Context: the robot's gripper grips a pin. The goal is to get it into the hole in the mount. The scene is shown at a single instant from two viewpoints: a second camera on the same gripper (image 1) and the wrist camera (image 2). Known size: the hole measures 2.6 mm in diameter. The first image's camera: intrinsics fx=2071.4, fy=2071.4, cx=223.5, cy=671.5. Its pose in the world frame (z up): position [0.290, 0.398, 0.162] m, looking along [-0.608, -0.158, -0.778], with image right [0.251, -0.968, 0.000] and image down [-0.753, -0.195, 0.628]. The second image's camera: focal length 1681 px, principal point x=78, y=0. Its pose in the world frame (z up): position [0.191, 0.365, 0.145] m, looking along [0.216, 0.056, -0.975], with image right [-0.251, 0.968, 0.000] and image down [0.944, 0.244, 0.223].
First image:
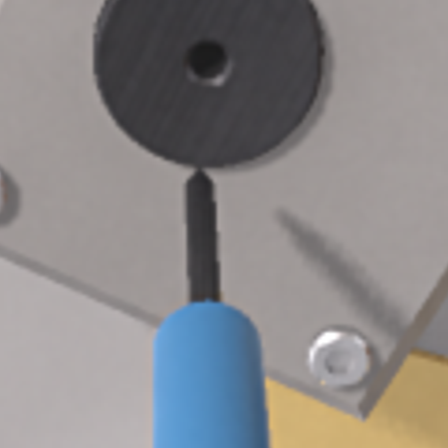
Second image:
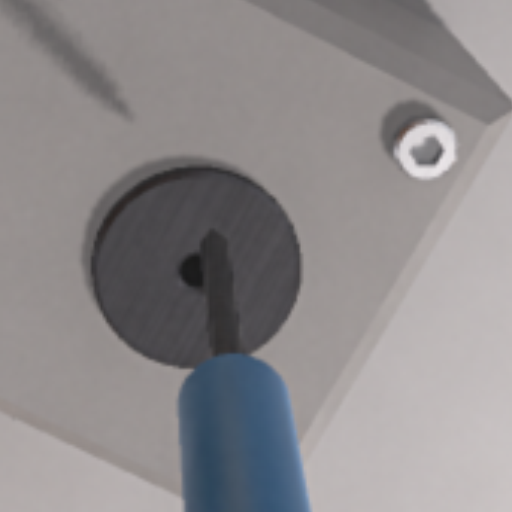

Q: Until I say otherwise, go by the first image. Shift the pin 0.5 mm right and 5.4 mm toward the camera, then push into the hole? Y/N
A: Yes. It's already straight, so go ahead.
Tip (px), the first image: x=198, y=169
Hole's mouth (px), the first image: x=208, y=62
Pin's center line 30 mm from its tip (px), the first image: x=209, y=388
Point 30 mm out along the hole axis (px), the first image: x=205, y=273
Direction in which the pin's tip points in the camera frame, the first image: [-0.03, -0.60, 0.80]
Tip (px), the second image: x=212, y=230
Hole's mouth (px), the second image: x=197, y=273
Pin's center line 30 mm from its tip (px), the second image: x=238, y=445
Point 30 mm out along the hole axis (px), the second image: x=233, y=473
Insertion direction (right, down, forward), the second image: [0.00, -0.22, 0.97]
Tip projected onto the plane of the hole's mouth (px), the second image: x=206, y=204
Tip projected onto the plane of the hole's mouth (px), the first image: x=199, y=136
